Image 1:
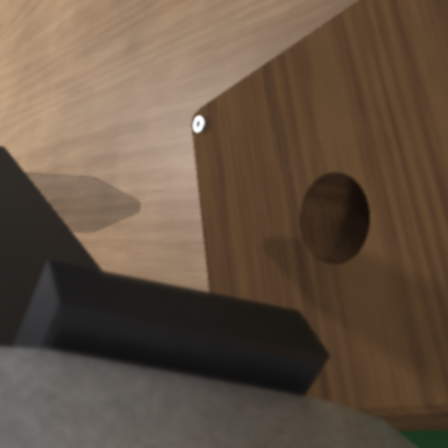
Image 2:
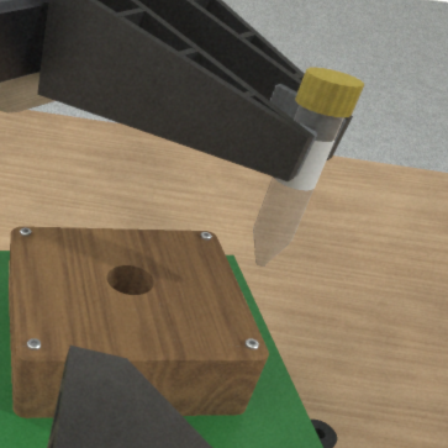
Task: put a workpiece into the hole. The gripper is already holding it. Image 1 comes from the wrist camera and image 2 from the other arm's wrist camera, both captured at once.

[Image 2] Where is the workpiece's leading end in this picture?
(260, 263)

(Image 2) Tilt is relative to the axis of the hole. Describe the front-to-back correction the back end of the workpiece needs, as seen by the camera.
Leaning toward the camera

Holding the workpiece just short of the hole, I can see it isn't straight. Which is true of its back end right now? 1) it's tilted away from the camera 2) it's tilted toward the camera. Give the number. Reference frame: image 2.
1

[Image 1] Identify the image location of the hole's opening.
(332, 217)

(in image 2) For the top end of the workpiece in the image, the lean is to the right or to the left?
right

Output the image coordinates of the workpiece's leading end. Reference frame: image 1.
(137, 206)

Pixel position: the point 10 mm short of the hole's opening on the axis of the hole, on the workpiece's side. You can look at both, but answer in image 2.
(134, 256)

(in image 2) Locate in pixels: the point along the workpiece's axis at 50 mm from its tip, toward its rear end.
(320, 113)

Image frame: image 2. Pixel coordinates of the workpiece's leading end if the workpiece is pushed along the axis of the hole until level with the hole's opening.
(246, 301)

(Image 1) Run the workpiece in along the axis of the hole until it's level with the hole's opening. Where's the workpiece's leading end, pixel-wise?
(199, 216)

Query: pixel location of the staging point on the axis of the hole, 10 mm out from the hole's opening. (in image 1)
(285, 209)

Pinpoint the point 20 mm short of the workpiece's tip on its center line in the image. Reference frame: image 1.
(54, 202)

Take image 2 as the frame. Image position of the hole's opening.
(130, 279)

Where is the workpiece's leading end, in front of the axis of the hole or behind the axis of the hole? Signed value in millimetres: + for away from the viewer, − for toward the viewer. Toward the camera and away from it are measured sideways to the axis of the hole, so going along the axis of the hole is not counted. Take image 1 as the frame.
40.2

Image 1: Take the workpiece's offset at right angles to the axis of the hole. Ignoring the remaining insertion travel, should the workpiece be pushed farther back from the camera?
No.
